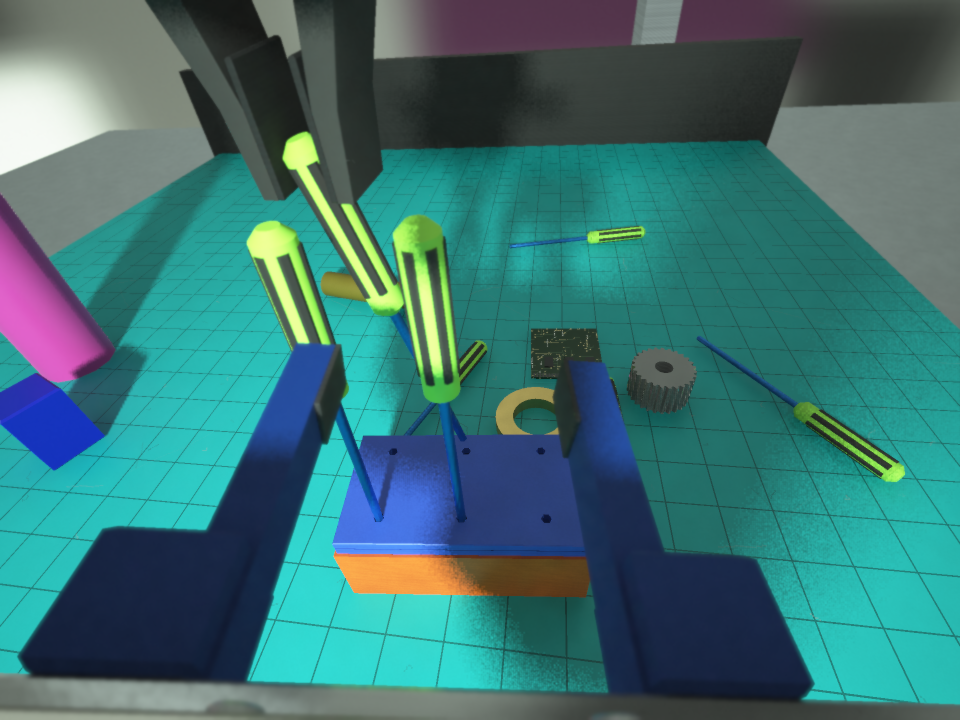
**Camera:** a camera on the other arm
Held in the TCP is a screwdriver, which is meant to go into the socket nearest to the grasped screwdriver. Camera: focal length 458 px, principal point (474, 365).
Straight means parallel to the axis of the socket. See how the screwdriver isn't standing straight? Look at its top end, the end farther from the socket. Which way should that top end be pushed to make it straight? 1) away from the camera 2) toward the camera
1

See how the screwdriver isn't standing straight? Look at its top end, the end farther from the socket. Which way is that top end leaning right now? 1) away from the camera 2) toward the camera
2

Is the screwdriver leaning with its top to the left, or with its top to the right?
Top to the left

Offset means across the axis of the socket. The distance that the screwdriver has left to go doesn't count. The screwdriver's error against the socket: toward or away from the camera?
Toward
